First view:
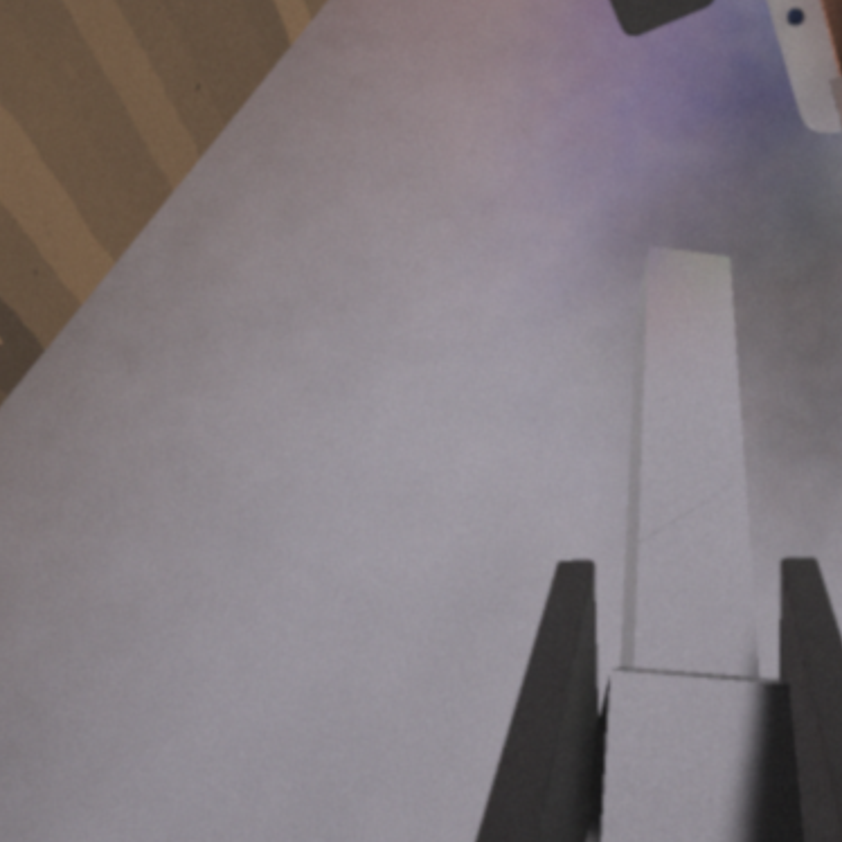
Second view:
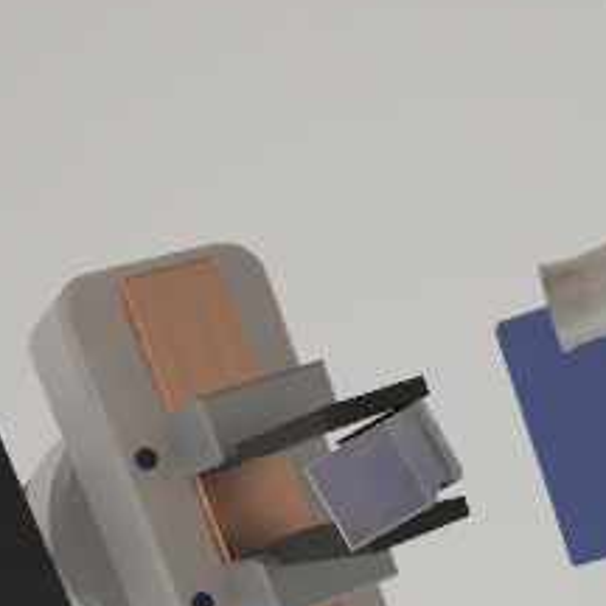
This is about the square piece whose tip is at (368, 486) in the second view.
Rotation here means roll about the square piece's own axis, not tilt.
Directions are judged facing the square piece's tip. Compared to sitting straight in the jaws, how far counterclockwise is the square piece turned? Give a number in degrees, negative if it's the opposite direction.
11
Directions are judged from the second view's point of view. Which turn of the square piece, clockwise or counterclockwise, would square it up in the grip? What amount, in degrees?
Clockwise, 11°
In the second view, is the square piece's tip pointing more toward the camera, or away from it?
Toward
